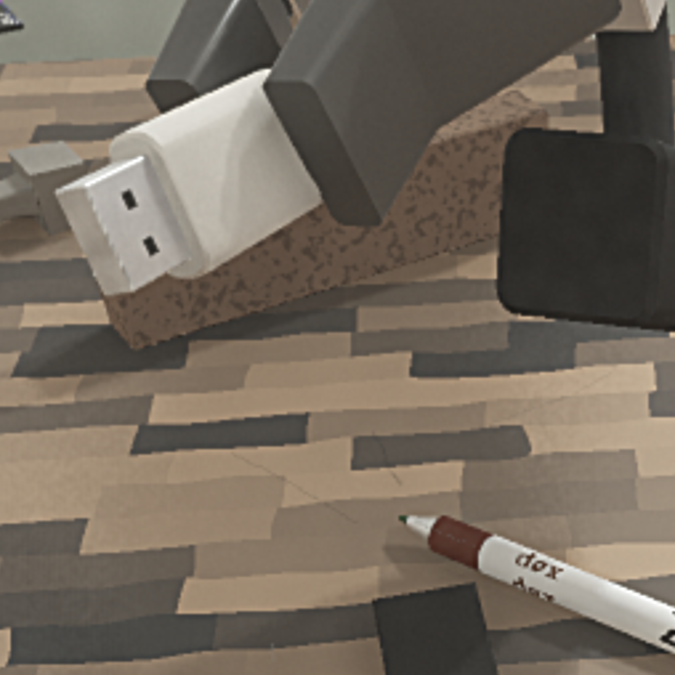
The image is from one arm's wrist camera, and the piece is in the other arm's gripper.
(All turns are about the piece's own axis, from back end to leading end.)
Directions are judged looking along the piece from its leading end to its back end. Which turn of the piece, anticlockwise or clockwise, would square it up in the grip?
Clockwise
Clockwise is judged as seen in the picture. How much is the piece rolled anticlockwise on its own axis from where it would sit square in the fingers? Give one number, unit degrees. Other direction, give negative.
+11.0
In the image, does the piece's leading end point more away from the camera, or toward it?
Toward
